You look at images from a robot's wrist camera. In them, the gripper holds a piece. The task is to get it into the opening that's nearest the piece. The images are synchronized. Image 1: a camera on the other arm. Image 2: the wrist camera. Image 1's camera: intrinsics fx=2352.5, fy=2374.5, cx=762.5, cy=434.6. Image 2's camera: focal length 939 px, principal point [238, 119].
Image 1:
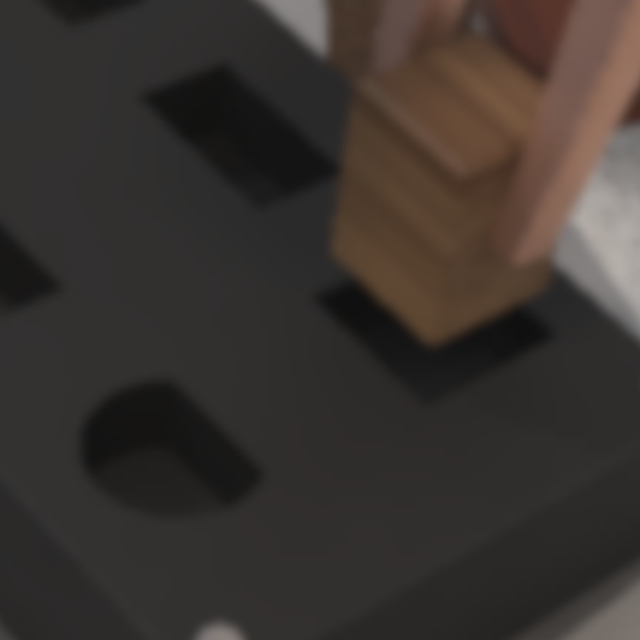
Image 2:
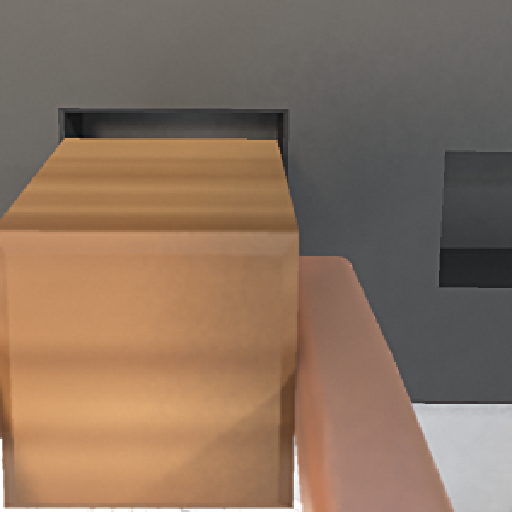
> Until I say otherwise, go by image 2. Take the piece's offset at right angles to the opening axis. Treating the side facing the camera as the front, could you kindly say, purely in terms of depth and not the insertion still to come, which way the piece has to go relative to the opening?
Toward the back
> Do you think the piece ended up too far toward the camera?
Yes
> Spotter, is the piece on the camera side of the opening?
Yes
